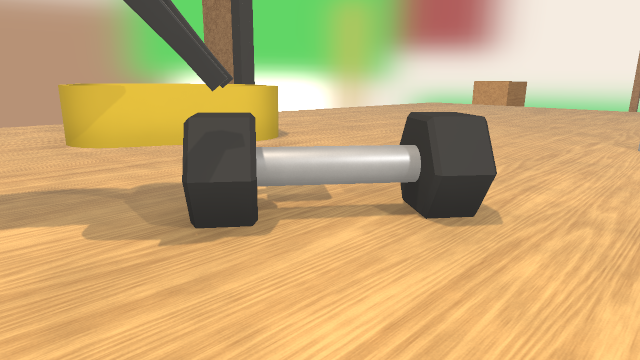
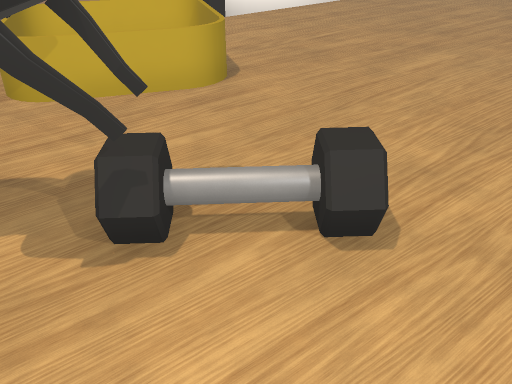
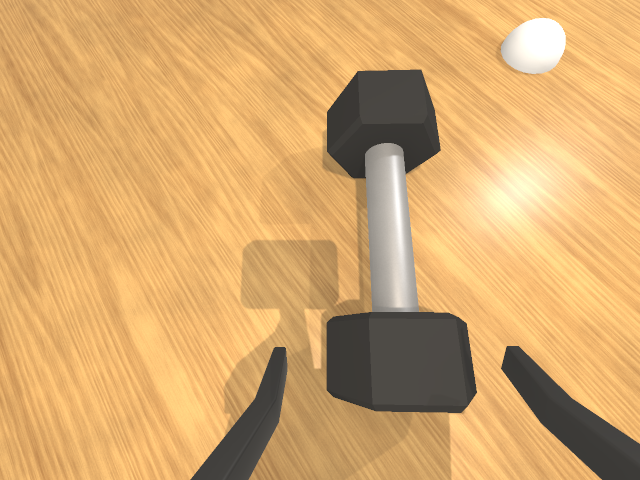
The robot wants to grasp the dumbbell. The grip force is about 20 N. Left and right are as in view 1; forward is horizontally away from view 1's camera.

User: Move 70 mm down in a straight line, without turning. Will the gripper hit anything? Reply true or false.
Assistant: true
